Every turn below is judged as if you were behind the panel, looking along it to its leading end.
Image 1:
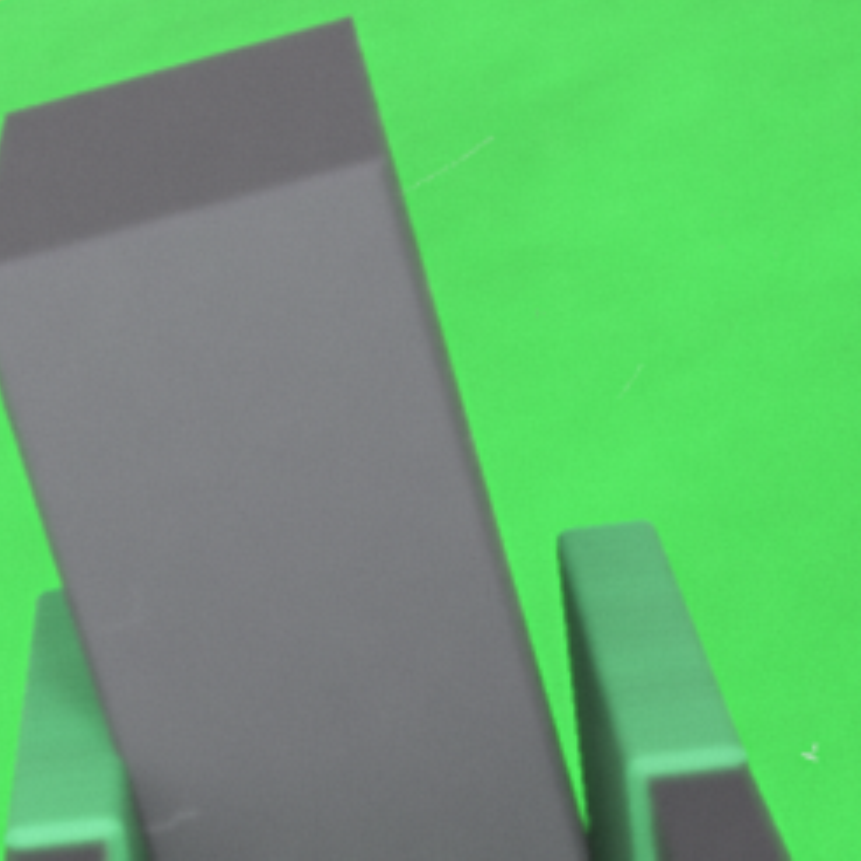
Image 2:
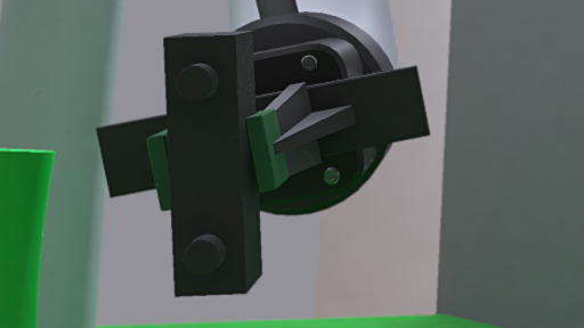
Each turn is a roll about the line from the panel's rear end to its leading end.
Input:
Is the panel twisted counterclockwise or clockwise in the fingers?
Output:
Counterclockwise
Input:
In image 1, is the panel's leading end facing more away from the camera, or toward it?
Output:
Away
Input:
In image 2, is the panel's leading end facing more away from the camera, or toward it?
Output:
Toward
